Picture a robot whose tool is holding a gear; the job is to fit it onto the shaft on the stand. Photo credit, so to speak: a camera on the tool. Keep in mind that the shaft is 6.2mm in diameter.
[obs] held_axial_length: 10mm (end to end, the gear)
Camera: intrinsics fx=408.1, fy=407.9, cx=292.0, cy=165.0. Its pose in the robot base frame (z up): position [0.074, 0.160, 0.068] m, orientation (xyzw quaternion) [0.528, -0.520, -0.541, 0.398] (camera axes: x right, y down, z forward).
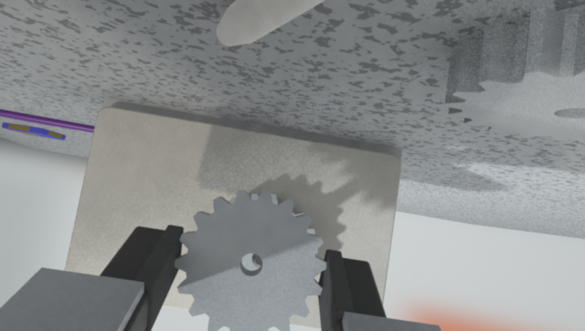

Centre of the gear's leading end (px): (252, 259)
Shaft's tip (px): (261, 259)
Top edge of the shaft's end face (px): (261, 253)
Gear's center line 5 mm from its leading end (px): (251, 262)
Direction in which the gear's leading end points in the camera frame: [-0.07, 0.08, 0.99]
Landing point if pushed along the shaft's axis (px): (252, 258)
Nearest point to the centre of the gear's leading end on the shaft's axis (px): (261, 261)
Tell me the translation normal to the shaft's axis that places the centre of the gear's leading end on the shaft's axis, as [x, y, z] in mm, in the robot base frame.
[-0.6, -2.8, 0.0]
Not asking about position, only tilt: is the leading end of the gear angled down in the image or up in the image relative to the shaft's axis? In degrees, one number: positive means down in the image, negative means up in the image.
0
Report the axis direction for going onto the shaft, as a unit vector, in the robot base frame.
[-0.98, 0.19, 0.00]
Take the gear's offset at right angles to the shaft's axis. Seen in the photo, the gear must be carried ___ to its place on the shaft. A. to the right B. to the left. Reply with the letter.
A
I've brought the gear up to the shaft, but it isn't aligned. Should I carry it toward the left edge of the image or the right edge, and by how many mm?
The right edge, 3 mm
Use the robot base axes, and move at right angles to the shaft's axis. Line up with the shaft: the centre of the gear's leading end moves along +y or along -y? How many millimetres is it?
3 mm -y
